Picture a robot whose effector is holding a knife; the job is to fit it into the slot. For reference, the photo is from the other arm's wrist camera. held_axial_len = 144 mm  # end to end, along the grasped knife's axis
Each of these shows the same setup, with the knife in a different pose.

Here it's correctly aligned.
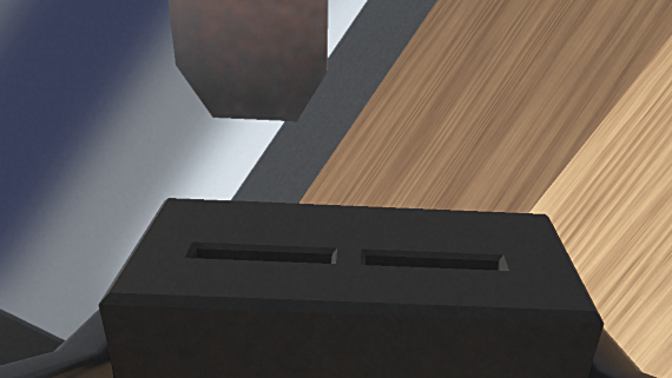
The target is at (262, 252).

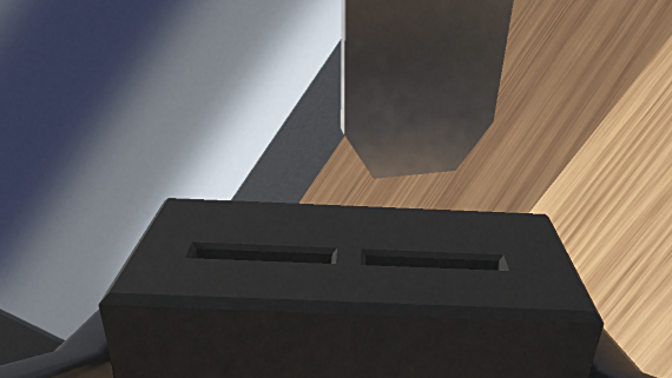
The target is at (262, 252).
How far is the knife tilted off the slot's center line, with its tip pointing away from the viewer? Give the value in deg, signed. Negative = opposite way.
7
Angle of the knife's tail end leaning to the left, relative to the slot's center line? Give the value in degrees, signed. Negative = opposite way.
1

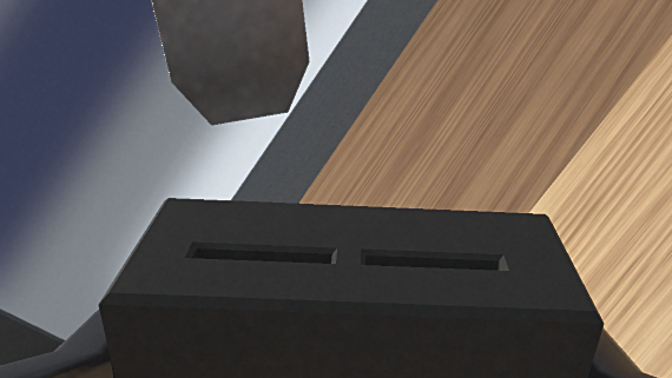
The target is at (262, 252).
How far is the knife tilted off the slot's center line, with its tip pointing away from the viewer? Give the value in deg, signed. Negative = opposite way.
-1
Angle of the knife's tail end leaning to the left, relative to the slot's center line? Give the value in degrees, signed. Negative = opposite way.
7

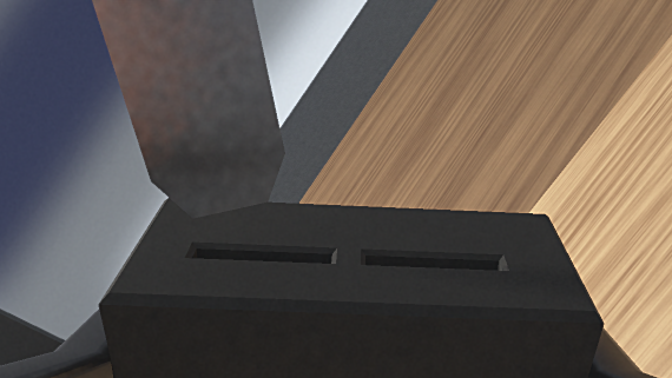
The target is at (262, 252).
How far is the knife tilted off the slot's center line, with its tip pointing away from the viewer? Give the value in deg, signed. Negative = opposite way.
-7
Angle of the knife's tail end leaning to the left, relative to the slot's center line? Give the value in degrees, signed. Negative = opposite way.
10

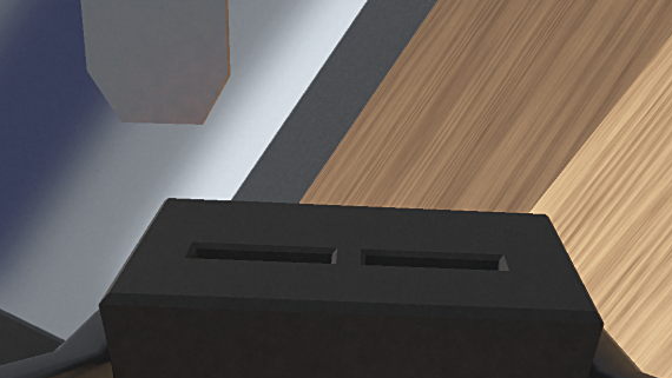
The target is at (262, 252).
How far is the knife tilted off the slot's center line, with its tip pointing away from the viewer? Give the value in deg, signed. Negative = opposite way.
-18
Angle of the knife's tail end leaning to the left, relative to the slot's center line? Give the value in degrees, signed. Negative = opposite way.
-3

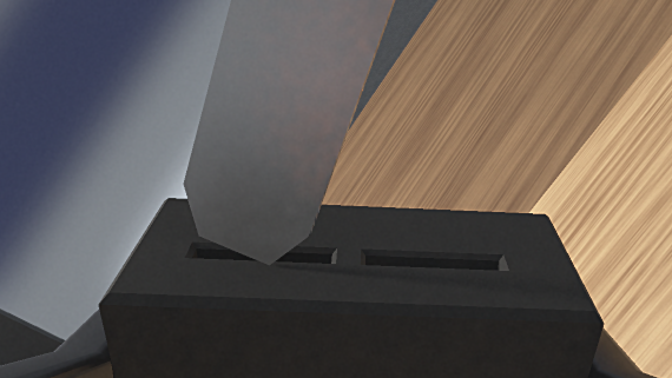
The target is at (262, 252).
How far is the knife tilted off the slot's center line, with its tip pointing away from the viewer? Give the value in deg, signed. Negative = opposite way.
-4
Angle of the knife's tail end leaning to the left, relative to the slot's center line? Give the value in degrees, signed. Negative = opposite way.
-19

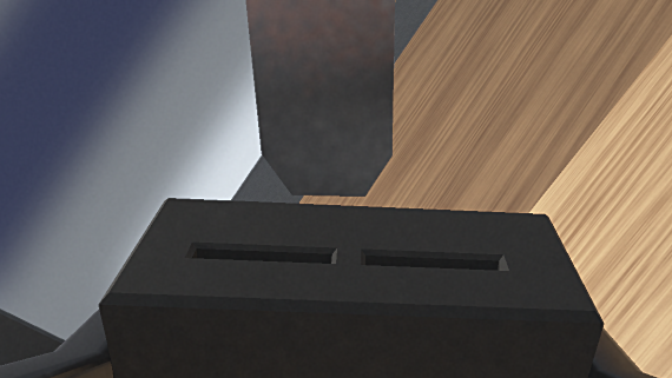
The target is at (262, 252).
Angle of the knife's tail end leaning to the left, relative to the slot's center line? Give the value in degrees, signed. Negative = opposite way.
3

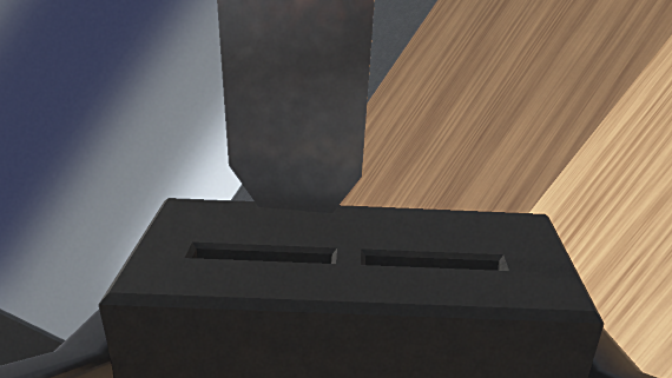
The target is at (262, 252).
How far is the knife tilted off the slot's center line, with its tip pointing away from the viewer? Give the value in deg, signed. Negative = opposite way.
5
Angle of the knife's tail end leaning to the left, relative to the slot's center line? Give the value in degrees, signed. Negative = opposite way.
-1
